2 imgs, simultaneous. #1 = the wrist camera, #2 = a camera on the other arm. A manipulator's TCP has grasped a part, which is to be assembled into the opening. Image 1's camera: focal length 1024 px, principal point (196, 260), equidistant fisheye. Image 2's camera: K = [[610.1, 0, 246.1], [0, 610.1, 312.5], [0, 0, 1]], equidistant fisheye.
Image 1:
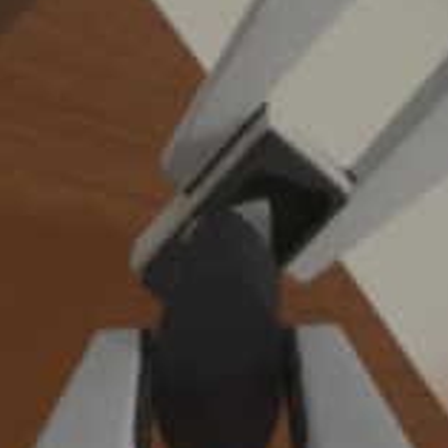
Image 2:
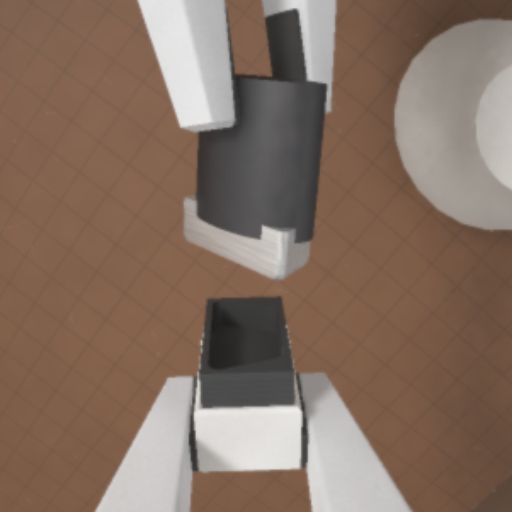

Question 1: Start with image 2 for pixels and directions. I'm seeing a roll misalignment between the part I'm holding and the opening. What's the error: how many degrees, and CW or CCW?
40° CCW
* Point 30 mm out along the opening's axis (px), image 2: (241, 198)
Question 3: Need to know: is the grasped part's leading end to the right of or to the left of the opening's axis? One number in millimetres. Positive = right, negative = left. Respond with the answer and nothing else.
1
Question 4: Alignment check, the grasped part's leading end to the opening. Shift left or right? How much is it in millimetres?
Left, 1 mm
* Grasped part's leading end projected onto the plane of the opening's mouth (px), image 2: (251, 322)
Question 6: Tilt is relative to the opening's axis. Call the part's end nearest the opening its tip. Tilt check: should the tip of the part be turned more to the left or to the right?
right
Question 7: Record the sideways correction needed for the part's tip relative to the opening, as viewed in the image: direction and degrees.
Right, 5°
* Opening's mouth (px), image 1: (243, 243)
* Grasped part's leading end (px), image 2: (249, 253)
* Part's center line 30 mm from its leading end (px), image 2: (258, 114)
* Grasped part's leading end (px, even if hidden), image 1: (226, 288)
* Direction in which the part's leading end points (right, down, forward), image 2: [-0.06, 0.91, 0.41]
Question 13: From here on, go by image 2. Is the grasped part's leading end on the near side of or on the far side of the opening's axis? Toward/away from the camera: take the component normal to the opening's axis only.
Far side
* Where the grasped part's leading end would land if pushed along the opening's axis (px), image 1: (223, 254)
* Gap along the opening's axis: 17 mm
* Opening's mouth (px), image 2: (245, 330)
